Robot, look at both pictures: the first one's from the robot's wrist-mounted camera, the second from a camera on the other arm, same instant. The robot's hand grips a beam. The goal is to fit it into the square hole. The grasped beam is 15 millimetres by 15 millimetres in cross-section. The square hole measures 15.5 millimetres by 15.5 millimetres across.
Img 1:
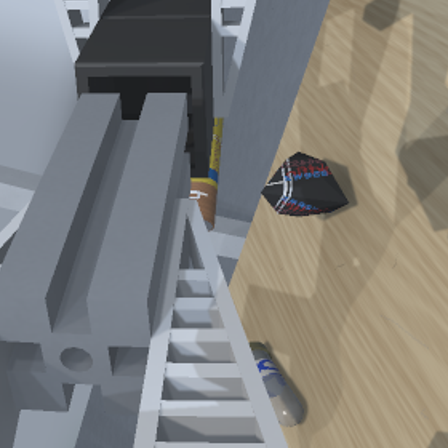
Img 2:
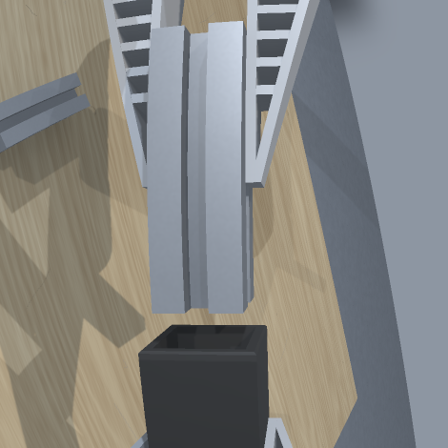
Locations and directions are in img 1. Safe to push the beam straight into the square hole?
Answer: Yes. It's lined up and straight, so push it straight in.
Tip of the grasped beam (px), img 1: (137, 140)
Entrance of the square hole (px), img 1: (142, 123)
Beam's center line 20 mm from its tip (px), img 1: (116, 214)
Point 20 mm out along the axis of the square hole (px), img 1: (122, 191)
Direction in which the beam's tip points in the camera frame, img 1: [-0.01, -0.37, 0.93]
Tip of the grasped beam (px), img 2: (206, 304)
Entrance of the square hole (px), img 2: (207, 336)
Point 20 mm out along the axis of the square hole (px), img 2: (203, 221)
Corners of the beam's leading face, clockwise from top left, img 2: (151, 313), (176, 297), (254, 297), (243, 313)
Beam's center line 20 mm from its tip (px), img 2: (203, 188)
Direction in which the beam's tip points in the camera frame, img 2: [0.00, 0.98, 0.21]
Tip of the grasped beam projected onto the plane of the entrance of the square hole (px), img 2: (207, 336)
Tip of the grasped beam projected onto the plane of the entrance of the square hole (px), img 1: (142, 123)
